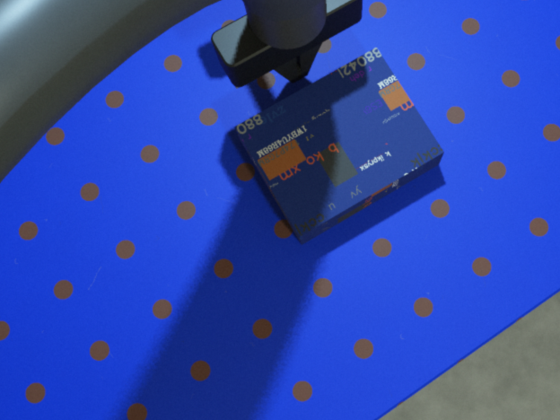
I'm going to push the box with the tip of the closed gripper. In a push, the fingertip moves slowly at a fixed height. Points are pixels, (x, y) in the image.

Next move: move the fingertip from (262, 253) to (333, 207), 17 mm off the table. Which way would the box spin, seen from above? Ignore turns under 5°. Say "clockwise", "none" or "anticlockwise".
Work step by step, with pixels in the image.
In the image, it goes mostly right.
The center of mass is at (339, 146).
The push's line passes below the center of mass.
Pushing right, below the center of mass, turns it counterclockwise.
Answer: anticlockwise
